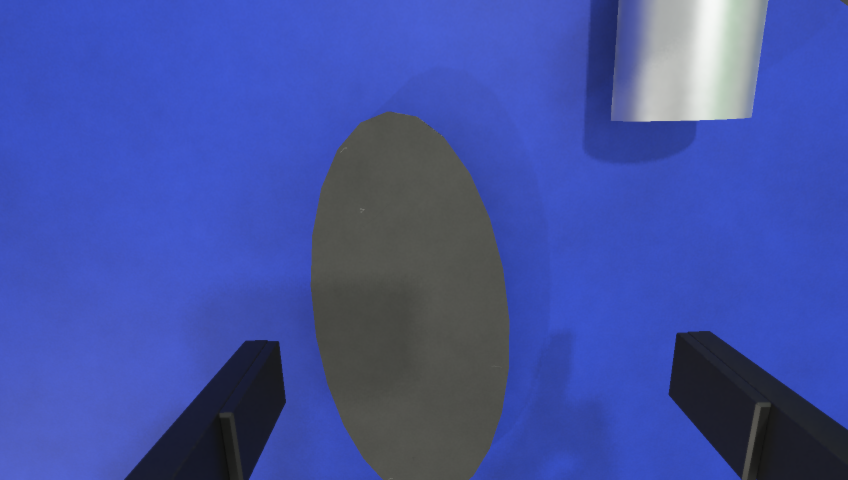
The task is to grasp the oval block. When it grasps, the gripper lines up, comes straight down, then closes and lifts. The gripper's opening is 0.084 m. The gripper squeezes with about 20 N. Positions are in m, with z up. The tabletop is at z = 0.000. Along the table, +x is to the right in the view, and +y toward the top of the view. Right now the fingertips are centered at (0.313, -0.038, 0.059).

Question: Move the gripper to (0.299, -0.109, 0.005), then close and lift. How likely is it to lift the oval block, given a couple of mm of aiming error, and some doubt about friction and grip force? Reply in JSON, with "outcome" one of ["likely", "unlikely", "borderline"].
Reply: {"outcome": "borderline"}

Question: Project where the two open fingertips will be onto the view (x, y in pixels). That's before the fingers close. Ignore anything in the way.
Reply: (304, 463) and (531, 459)
